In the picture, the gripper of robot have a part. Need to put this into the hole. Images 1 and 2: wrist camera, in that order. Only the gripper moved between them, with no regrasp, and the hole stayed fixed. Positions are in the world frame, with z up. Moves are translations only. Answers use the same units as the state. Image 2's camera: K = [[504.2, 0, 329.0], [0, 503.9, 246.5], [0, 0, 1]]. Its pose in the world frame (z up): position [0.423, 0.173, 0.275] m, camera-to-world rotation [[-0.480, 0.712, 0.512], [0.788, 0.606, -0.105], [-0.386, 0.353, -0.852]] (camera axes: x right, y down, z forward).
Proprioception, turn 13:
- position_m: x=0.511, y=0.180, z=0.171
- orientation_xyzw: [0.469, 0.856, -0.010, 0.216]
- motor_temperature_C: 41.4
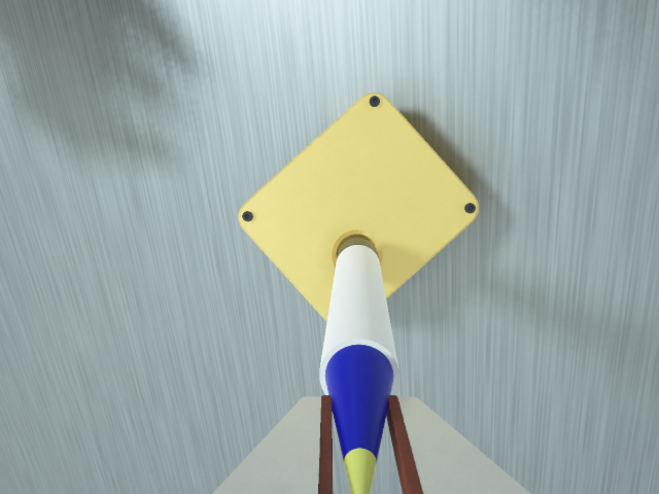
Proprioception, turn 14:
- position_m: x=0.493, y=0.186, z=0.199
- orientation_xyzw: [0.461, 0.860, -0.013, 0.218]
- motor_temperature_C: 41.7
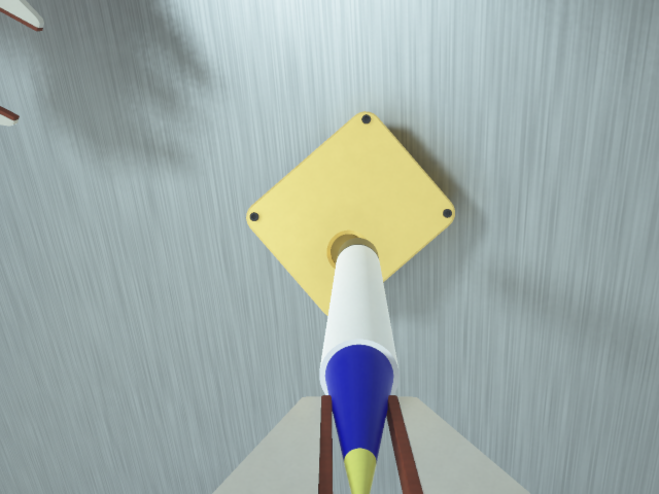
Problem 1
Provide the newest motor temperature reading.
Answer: 41.7 C
